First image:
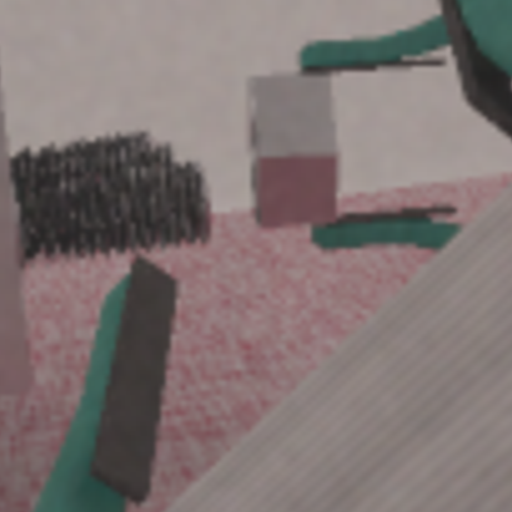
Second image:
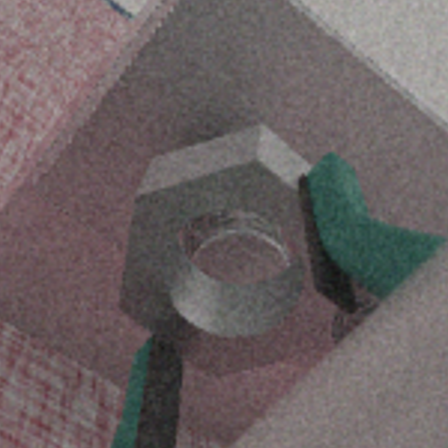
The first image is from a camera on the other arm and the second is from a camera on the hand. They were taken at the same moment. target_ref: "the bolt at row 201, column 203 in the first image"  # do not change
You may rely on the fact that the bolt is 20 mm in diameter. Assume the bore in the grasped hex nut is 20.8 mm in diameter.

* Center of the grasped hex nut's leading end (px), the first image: (252, 149)
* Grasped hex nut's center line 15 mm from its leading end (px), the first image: (319, 146)
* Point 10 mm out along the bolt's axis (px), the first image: (245, 195)
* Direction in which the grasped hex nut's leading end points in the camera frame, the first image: [-1.00, 0.05, -0.09]
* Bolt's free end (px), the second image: (239, 277)
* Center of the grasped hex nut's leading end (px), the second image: (240, 228)
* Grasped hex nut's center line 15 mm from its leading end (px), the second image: (234, 269)
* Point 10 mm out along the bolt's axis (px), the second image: (244, 307)
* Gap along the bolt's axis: 10.6 mm
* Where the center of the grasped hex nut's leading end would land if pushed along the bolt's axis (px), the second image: (234, 201)
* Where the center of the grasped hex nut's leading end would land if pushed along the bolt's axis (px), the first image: (206, 155)
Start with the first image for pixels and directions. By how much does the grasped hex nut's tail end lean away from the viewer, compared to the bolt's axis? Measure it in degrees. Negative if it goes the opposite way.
-8.8
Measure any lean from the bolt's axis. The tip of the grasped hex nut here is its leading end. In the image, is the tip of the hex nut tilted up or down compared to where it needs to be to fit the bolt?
up
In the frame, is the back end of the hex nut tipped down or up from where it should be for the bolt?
down
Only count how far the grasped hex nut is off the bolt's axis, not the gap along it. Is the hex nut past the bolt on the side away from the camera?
No
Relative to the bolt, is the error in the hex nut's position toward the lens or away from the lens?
Toward the lens
